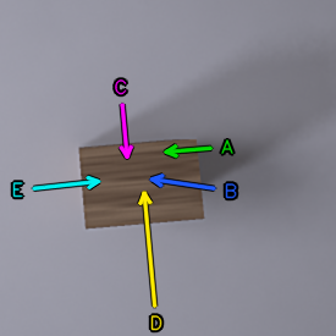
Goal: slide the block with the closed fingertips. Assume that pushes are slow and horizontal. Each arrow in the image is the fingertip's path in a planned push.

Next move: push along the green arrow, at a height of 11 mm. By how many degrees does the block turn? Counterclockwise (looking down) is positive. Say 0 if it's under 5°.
21
